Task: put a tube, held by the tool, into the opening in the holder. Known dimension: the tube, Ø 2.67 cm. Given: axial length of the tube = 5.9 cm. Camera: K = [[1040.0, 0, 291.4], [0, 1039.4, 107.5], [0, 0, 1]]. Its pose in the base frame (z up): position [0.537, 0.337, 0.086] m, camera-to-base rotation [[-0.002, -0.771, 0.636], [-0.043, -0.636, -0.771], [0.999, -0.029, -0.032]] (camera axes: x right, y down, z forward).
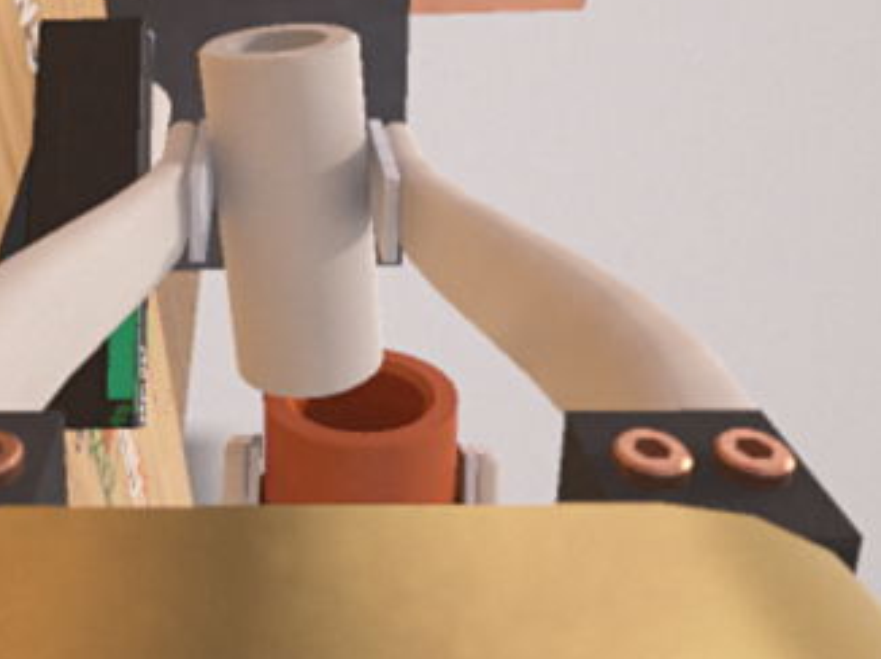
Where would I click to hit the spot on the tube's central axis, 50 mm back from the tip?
(283, 94)

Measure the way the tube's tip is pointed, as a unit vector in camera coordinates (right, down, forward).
[0.09, 0.96, 0.28]

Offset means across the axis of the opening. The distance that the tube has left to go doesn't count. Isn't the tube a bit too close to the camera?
Yes

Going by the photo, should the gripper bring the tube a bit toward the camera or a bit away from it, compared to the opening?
A bit away from the camera, 26 mm.

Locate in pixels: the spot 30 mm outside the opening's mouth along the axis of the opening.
(362, 259)

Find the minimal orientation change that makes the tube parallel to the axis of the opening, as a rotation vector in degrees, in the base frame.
[4, -3, -2]

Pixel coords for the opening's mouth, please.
(360, 391)

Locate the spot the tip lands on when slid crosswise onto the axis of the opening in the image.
(361, 298)

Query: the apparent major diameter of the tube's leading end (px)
146 px

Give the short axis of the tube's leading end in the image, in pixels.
74 px

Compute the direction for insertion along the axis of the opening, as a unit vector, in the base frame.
[-0.59, -0.80, -0.03]

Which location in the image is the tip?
(309, 357)

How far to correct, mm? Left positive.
-10 mm

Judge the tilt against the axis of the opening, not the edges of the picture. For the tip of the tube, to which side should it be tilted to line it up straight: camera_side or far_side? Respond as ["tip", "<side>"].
["tip", "camera_side"]

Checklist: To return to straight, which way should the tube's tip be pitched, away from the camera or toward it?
The tip should be pitched 2° toward the camera.

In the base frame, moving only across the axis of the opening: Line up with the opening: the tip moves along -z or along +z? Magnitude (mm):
+z, 11 mm

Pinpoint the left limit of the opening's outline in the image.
(294, 390)

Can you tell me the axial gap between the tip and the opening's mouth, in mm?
21 mm

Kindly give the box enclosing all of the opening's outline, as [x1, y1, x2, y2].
[295, 360, 426, 426]

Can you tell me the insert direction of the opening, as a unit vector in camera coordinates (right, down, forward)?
[0.00, 0.97, 0.24]

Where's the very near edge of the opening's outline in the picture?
(361, 427)
